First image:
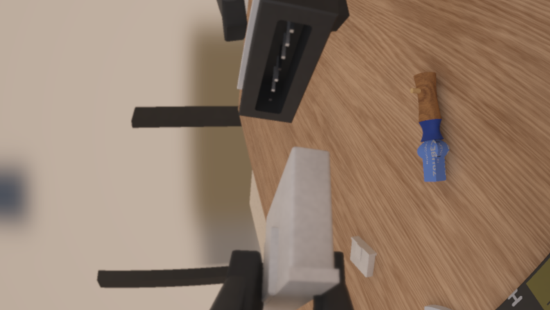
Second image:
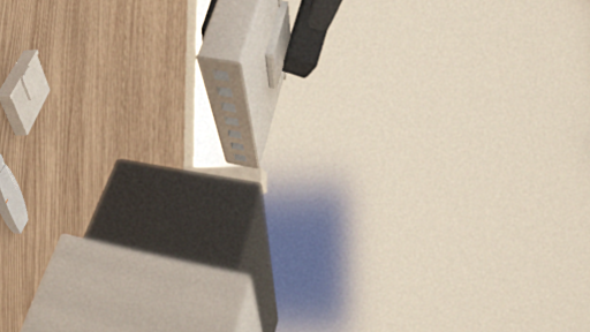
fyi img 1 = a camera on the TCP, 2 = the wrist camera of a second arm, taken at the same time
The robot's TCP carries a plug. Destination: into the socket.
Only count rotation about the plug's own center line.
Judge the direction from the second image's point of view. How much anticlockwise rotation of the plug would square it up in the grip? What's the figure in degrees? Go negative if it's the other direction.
-15.8

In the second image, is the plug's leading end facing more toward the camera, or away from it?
toward
